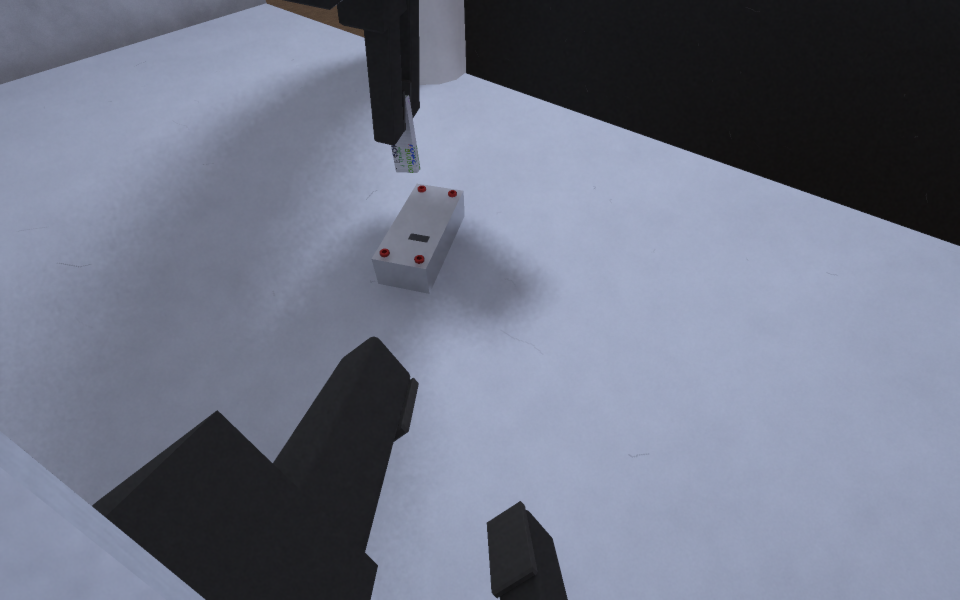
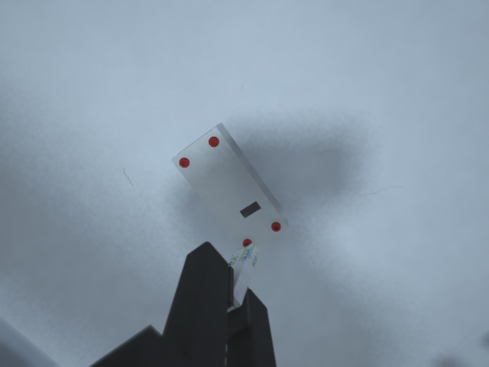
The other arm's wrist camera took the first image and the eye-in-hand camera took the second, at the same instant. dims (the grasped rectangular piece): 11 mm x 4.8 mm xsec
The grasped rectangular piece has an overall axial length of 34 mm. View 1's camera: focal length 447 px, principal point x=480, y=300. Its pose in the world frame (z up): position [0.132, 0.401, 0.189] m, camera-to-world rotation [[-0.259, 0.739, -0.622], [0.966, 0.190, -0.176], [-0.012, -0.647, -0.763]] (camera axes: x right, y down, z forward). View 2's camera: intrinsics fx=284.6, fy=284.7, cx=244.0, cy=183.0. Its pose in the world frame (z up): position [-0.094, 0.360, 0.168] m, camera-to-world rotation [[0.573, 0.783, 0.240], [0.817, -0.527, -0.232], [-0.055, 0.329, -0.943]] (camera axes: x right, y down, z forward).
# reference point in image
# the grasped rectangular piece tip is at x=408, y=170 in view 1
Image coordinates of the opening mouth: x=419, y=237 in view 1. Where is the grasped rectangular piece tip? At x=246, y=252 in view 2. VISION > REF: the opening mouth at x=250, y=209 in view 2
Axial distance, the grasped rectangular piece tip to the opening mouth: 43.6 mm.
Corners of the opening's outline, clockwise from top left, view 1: x=411, y=233, x=430, y=236, x=427, y=242, x=407, y=239
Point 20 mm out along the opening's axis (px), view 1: x=414, y=209
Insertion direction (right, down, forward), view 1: [0.01, 0.65, 0.76]
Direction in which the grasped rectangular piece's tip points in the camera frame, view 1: [0.06, 0.77, 0.64]
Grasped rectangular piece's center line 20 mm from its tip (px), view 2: x=234, y=280
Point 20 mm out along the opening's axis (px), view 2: x=248, y=226
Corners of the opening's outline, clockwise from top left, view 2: x=239, y=211, x=256, y=201, x=261, y=208, x=244, y=218
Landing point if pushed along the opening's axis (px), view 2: x=249, y=209
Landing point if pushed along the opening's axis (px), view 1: x=418, y=237

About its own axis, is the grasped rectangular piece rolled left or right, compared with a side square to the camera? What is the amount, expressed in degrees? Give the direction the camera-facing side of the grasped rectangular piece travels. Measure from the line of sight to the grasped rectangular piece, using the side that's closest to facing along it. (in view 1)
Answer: Left, 25°

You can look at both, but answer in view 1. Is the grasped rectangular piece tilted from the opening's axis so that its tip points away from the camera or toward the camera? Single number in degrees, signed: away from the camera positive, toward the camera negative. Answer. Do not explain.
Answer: -10

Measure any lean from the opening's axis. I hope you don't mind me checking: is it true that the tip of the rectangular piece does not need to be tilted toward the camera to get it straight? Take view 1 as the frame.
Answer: Yes

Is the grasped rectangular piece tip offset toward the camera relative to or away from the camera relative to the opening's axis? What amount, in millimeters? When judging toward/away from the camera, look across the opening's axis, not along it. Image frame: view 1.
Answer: 0 mm

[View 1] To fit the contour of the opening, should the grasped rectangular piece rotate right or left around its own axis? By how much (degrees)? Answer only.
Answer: Left, 2°

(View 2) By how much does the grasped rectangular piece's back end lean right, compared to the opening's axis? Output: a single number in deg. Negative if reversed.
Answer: -10

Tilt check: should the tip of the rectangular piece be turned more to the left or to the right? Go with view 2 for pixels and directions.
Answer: left
